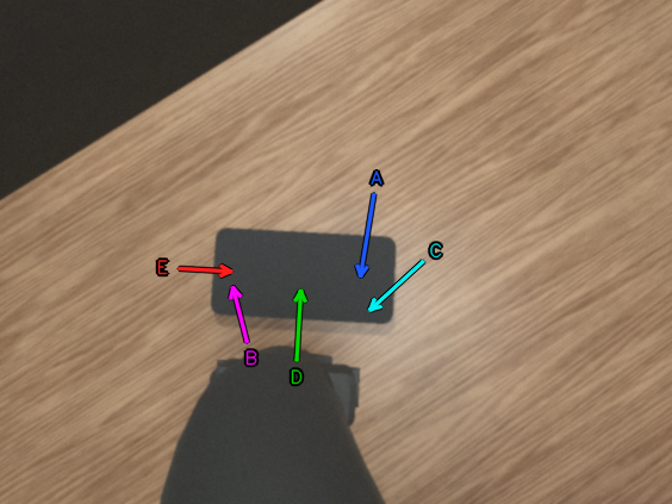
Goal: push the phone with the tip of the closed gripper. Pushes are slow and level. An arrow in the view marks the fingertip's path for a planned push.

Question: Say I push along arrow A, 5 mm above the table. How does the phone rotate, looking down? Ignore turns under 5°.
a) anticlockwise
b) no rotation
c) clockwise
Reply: c

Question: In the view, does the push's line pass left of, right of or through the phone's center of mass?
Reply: Right of it

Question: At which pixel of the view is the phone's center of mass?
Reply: (304, 275)

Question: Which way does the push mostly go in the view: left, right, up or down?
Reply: down

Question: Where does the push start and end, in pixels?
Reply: From (373, 194) to (360, 275)
